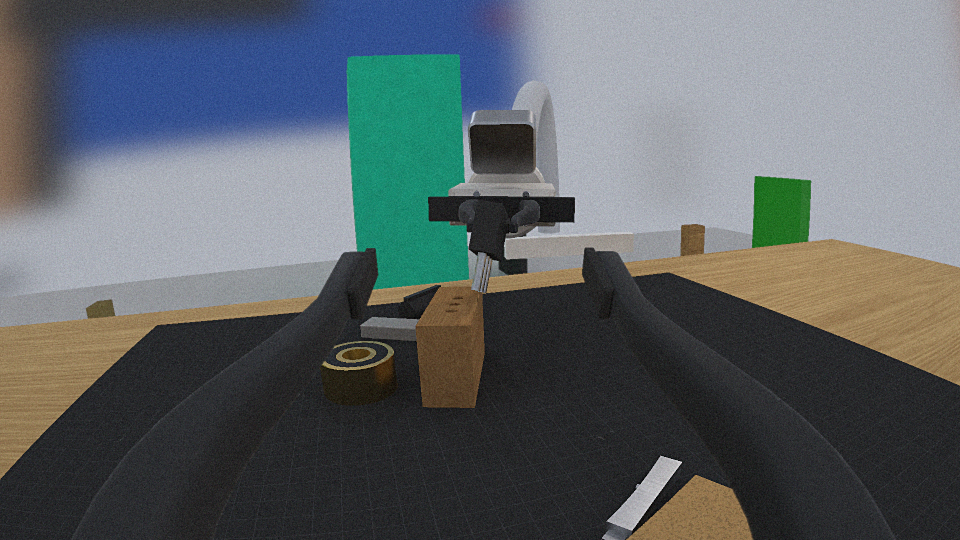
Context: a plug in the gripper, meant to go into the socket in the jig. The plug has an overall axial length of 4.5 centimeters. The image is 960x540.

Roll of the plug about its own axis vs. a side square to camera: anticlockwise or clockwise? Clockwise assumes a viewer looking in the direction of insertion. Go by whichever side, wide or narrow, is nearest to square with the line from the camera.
clockwise

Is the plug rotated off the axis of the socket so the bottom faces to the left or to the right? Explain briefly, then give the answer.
Bottom at (479, 291)
30 mm back along its center line: (489, 236)
If it were straight, that would be at (476, 235)
The difference has a component of 13.3 px to the right
At about 1.9 px/mm, that's 13.3 / 1.9 = 7.0 mm
Its top leans asin(7.0 / 30) = 13° that way, so its bottom points to the left
Answer: left

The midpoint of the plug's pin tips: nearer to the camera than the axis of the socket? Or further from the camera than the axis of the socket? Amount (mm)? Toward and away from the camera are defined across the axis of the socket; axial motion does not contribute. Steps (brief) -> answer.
Bottom at (479, 291), socket at (454, 303)
Gap along the axis ≈ 7.6 mm
Pushed straight in, it lands at (479, 305)
Its miss has a component of 2.9 px nearer to the camera
Scale that way ≈ 0.53 px/mm
Offset = 2.9 / 0.53 = 5.5 mm
Answer: nearer, 5.5 mm

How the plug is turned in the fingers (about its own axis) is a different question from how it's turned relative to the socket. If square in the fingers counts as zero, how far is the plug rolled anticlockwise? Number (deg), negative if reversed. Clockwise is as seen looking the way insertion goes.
-2

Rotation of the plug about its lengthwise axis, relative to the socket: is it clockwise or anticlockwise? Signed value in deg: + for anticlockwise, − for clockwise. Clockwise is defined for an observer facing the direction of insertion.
-5

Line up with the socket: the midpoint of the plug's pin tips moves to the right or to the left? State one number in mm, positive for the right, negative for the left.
-13.3

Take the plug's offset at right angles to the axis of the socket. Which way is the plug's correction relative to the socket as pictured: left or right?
Left

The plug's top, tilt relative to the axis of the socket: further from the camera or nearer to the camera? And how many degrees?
further, 16°

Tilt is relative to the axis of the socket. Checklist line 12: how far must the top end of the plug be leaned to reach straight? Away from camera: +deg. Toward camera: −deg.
-16°
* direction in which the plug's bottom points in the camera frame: [-0.18, 0.98, -0.06]
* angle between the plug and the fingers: 71°
